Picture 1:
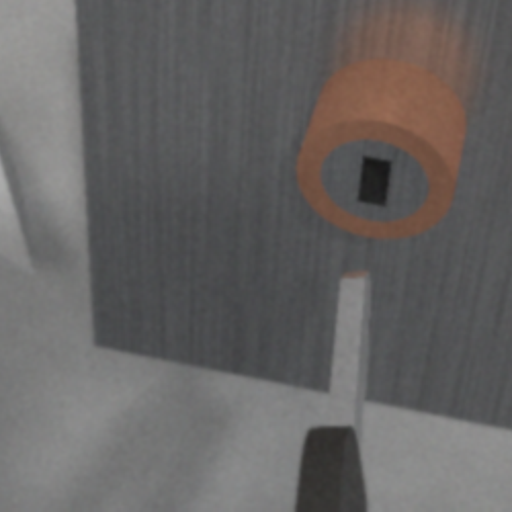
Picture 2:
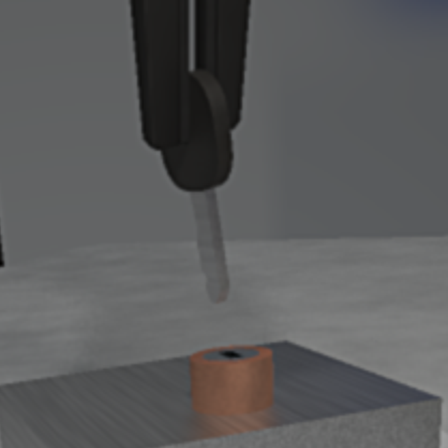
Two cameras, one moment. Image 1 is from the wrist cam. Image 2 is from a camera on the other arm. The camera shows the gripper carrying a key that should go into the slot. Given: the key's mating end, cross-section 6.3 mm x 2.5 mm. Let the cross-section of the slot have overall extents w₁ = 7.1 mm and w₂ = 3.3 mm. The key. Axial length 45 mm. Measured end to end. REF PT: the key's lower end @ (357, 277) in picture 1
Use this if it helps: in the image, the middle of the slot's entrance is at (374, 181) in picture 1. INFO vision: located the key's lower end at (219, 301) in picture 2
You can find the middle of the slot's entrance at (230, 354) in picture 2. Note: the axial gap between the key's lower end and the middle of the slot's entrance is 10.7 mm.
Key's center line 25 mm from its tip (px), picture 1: (341, 482)
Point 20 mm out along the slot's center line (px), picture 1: (337, 318)
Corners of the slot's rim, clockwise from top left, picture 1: (362, 155), (392, 160), (385, 206), (357, 201)
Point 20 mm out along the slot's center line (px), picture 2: (227, 258)
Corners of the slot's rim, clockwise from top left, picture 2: (217, 353), (231, 350), (244, 356), (230, 358)
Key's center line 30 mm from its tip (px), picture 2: (195, 153)
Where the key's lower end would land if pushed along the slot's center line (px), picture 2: (221, 351)
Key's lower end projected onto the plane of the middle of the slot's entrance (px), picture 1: (376, 208)

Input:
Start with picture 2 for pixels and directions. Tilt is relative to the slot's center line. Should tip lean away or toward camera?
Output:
toward

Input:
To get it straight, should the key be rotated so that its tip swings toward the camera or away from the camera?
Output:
Toward the camera

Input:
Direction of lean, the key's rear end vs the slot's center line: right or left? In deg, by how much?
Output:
Left, 6 degrees

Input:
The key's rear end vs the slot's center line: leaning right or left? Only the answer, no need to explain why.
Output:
Left

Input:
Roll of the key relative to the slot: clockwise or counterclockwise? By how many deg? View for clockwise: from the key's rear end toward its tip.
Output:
Counterclockwise, 11 degrees

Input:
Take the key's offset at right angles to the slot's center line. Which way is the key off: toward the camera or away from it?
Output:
Away from the camera, 4 mm.

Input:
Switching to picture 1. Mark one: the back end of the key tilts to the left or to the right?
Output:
right

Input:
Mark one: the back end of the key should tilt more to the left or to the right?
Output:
left
